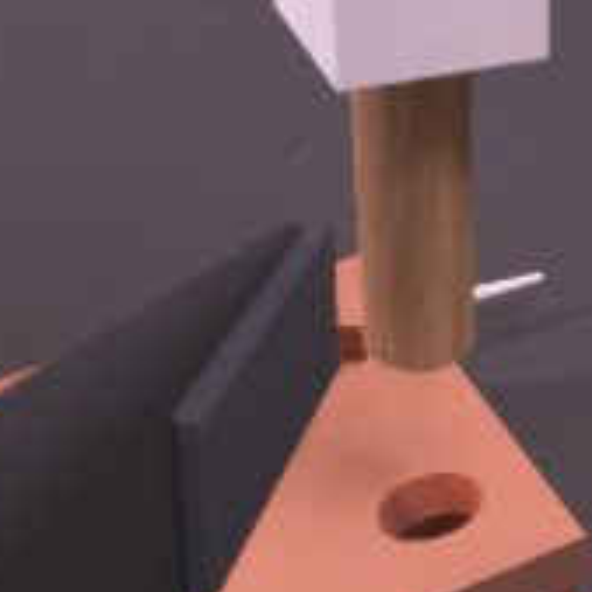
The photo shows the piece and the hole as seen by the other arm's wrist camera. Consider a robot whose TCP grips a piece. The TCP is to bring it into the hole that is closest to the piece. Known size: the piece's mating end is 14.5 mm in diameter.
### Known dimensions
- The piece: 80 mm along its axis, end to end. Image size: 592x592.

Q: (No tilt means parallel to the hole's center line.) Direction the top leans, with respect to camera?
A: Toward the camera.

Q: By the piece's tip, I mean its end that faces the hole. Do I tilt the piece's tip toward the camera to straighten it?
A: Yes.

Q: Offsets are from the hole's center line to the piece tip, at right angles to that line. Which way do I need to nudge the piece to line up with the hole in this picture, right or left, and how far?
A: Left, 4 mm

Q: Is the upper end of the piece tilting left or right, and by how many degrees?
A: Right, 9.7 degrees

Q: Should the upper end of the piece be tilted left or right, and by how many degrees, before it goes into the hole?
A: Left, 9.7 degrees

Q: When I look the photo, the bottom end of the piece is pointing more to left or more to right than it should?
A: left
